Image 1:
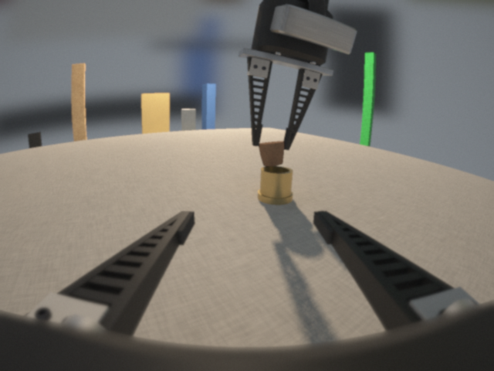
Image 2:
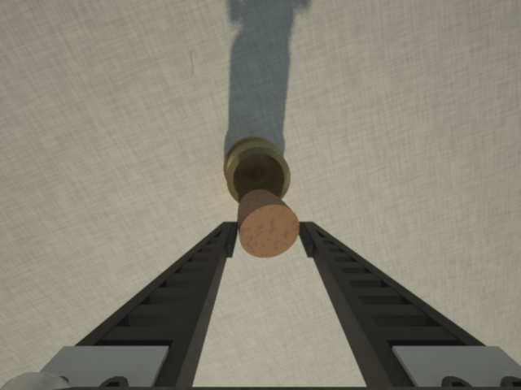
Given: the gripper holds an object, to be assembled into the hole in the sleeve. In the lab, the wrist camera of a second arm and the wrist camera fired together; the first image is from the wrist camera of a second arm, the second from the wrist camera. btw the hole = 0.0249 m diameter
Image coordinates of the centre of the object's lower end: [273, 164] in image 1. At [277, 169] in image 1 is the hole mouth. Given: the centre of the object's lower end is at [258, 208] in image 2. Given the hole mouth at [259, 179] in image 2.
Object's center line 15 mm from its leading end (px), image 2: [265, 223]
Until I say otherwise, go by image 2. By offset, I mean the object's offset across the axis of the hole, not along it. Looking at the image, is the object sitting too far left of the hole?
Yes
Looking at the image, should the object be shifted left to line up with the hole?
No
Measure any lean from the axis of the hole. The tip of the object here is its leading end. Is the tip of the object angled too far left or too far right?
Too far left
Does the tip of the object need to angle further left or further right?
Further right
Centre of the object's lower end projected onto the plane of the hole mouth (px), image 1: [272, 166]
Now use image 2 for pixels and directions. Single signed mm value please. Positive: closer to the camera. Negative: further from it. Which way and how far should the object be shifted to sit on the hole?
13
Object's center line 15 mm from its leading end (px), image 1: [271, 149]
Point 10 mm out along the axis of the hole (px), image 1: [277, 159]
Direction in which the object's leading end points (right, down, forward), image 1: [0.11, 0.97, 0.23]
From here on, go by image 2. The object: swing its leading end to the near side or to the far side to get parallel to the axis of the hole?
Far side
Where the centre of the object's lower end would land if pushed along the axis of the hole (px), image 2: [257, 206]
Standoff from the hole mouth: 2 mm
